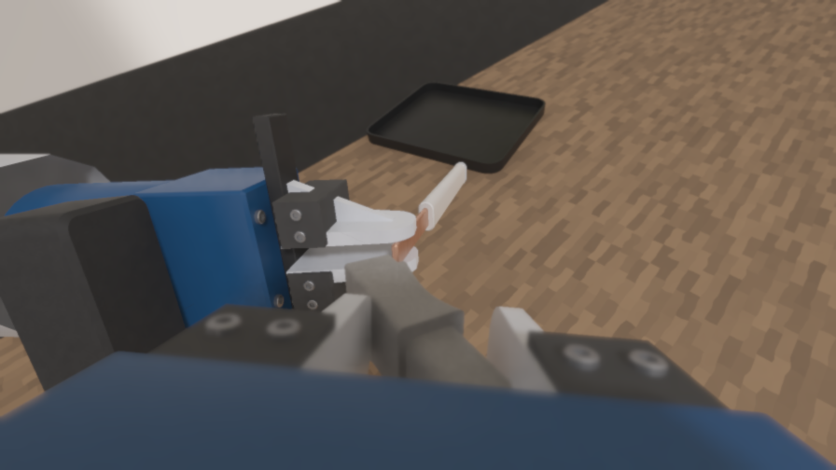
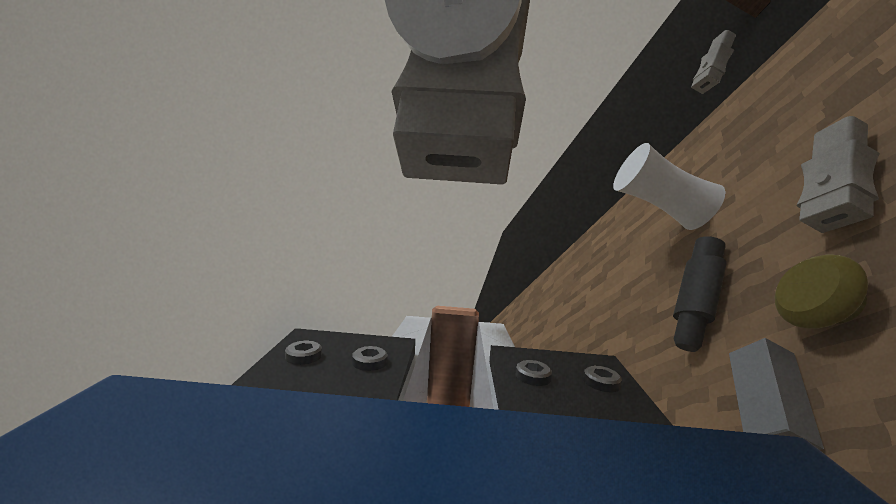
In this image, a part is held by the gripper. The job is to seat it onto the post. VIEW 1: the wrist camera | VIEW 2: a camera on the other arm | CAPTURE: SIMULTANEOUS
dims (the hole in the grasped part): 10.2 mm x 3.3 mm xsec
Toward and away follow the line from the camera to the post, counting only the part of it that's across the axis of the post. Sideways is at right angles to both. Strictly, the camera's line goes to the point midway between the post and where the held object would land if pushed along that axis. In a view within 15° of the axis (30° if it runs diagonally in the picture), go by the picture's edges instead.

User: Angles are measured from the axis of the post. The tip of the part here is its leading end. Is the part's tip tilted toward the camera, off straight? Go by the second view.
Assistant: Yes.

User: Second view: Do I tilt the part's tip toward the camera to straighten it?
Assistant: No.

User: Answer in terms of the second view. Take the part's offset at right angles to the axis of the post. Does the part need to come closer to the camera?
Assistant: Yes.

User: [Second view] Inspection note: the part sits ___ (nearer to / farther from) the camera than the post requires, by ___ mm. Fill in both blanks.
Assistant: Farther from, 3 mm

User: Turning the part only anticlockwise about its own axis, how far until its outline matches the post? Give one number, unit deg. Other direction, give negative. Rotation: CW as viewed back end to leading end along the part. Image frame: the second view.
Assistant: 3

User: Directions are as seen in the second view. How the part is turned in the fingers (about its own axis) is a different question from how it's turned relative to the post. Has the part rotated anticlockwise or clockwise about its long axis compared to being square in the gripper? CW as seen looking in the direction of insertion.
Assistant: Anticlockwise

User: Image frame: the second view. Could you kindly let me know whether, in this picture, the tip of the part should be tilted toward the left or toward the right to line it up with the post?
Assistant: The tip should be tilted toward the right.

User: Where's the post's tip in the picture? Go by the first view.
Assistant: [394, 256]

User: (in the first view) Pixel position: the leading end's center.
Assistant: [369, 290]

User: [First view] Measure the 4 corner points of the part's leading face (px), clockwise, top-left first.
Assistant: [343, 263], [390, 253], [392, 314], [349, 327]

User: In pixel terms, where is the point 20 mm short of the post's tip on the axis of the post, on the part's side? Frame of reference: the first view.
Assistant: [373, 283]

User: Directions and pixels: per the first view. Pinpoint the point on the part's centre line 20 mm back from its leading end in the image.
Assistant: [399, 327]

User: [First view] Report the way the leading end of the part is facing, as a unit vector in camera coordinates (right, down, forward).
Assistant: [-0.47, -0.32, 0.82]

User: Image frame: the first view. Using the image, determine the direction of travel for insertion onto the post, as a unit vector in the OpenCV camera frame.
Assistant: [0.27, -0.36, 0.89]

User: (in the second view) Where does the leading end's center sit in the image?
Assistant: [453, 160]

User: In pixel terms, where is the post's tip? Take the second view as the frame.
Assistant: [455, 308]

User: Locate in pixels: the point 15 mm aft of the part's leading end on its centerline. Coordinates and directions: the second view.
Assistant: [461, 98]

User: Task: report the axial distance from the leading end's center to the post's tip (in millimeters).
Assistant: 29

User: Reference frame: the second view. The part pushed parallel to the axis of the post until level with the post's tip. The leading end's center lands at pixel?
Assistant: [443, 301]

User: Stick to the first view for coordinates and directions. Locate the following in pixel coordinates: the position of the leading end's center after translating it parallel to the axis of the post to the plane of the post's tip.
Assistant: [400, 250]

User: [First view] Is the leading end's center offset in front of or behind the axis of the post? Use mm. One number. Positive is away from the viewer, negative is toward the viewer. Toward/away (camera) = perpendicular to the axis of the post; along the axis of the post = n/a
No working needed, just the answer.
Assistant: -4

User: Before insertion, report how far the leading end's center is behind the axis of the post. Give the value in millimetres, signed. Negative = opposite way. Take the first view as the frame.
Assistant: -4
